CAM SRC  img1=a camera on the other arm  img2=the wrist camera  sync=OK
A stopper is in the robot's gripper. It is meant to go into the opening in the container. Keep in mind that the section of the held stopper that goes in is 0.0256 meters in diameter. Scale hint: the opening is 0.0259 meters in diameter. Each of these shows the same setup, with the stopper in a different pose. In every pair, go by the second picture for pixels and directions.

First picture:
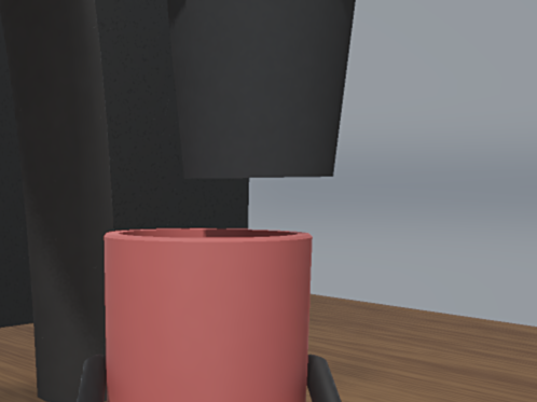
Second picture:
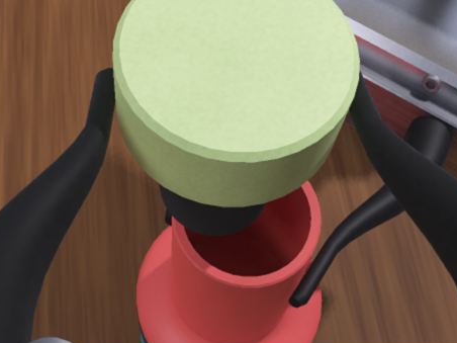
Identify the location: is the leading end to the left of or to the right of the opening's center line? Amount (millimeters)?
7.2 mm left
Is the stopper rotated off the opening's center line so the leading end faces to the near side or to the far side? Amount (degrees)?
1° to the near side
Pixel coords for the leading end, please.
(214, 183)
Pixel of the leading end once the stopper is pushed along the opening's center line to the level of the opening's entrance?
(212, 199)

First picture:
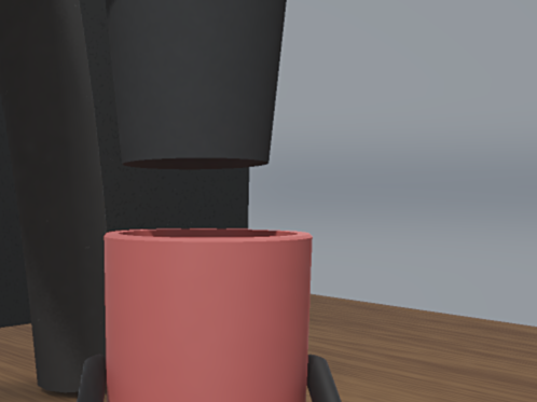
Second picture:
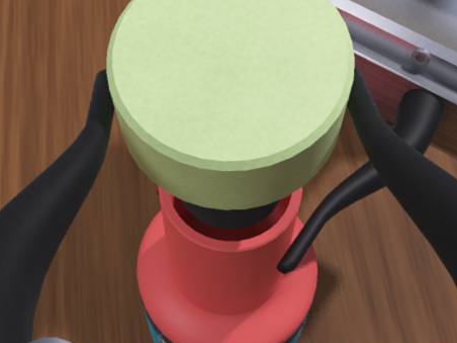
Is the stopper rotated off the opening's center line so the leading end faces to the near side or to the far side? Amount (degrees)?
2° to the far side
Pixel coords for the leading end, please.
(230, 176)
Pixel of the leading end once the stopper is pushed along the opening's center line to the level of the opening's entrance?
(229, 196)

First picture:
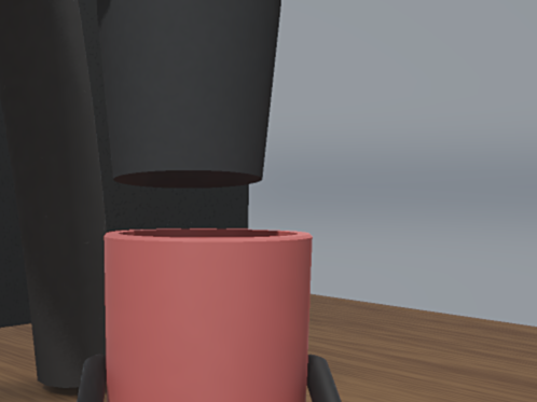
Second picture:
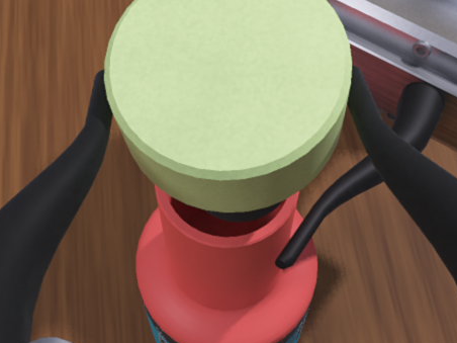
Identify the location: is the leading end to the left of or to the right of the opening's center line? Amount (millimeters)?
2.4 mm right
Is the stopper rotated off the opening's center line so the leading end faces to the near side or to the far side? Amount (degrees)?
5° to the far side
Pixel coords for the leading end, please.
(239, 169)
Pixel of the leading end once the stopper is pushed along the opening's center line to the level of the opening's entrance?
(238, 184)

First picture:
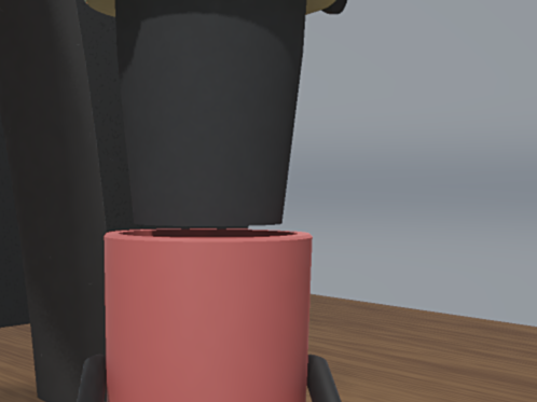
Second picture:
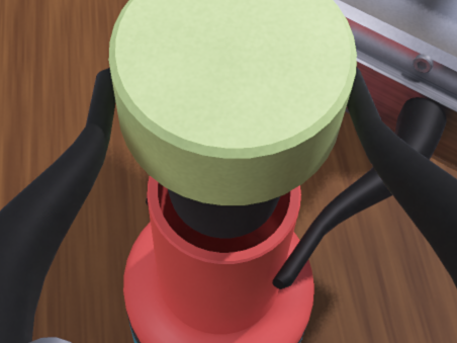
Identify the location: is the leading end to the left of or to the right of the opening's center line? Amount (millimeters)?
0.0 mm
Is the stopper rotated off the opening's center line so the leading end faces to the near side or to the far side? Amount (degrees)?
0°
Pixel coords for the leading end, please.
(224, 186)
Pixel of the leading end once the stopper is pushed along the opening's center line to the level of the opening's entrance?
(223, 189)

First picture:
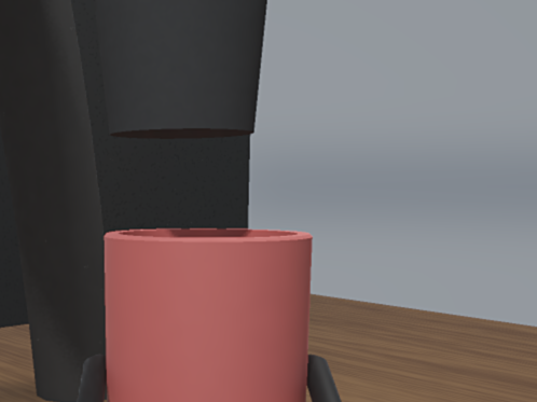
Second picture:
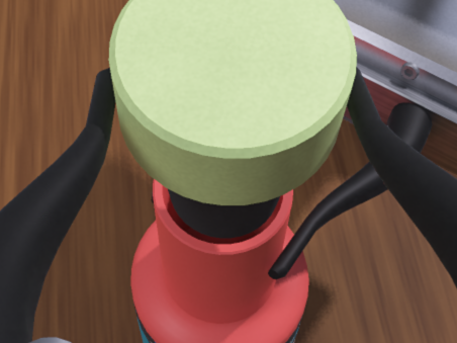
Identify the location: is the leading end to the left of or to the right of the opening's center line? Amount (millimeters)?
0.3 mm right
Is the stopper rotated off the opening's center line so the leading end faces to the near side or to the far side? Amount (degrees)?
1° to the far side
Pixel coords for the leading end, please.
(224, 186)
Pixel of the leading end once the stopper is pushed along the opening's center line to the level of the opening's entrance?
(222, 216)

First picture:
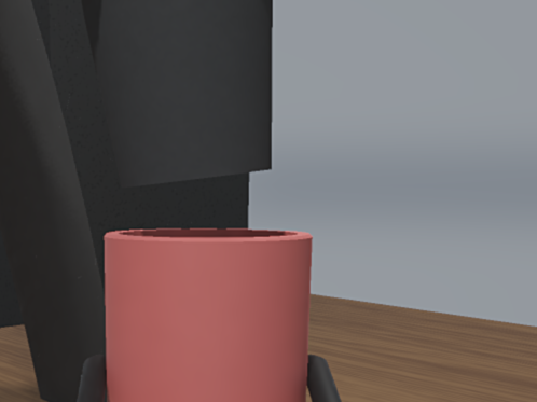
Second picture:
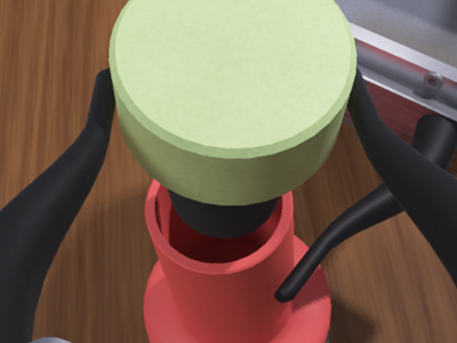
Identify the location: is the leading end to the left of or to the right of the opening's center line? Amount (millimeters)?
1.7 mm right
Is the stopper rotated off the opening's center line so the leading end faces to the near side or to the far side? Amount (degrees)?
4° to the far side
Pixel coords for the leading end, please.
(224, 186)
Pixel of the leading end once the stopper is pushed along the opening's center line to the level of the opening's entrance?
(227, 204)
